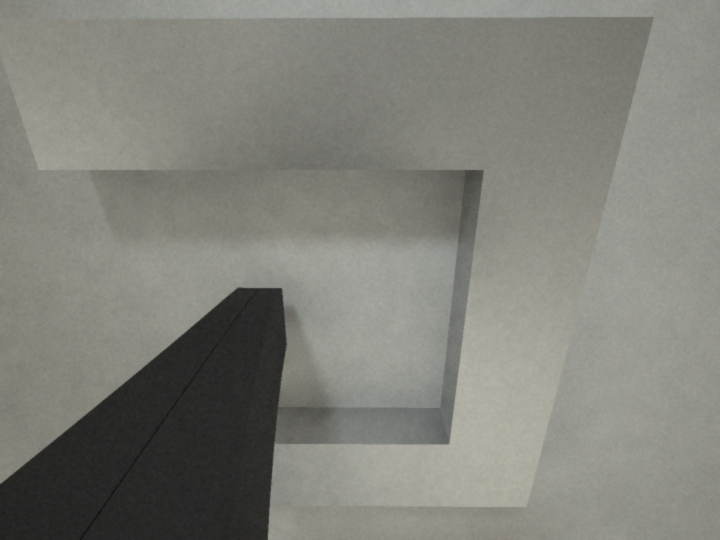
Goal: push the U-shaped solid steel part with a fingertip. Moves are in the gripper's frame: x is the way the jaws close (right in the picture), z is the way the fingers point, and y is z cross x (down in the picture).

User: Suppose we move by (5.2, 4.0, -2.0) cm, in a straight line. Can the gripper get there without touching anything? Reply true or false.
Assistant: true

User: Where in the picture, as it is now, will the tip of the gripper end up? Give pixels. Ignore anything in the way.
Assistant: (448, 480)

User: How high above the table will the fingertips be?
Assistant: 2.5 cm

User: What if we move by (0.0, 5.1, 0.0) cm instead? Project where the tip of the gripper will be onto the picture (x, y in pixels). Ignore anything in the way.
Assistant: (278, 446)

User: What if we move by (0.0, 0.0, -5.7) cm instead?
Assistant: (174, 511)
